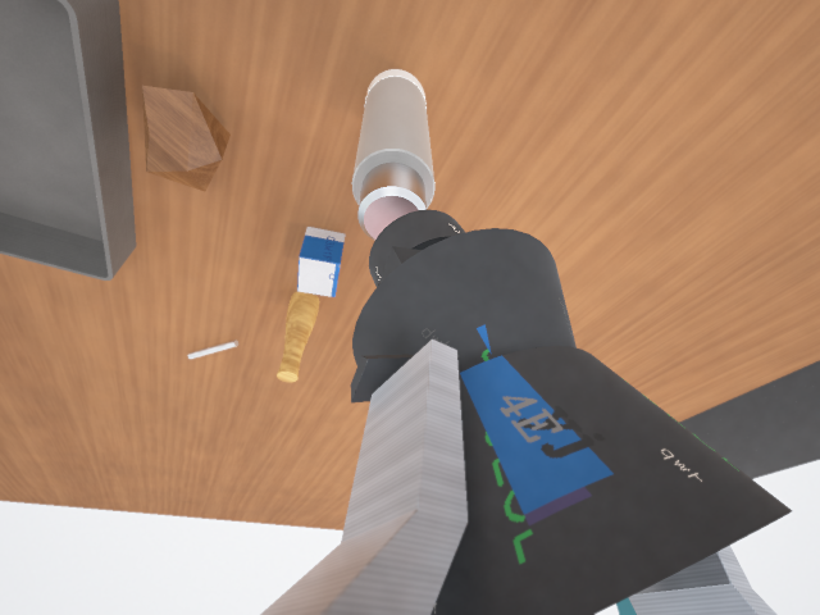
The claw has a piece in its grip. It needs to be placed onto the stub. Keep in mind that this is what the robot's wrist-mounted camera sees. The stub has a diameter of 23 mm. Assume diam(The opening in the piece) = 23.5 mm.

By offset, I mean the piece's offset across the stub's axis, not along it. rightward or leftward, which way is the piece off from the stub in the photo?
rightward

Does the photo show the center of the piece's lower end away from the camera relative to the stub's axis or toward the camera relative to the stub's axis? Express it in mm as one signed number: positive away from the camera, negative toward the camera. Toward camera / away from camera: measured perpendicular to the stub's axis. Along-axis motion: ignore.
-2.4

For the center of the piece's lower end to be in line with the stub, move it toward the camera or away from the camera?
Away

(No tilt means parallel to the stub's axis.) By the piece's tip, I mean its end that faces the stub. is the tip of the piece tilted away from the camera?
yes

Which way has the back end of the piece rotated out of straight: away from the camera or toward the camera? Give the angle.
Toward the camera, 4°

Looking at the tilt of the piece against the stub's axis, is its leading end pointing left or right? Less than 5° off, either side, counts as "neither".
Left

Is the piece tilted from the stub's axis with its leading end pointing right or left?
Left
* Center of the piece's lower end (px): (417, 255)
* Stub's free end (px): (392, 221)
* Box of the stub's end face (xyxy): [363, 195, 421, 244]
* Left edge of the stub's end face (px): (363, 221)
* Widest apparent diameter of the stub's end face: 58 px
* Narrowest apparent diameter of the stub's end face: 48 px
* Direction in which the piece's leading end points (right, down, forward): [-0.33, -0.66, 0.68]
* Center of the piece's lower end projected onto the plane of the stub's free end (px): (415, 215)
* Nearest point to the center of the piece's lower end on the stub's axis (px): (391, 261)
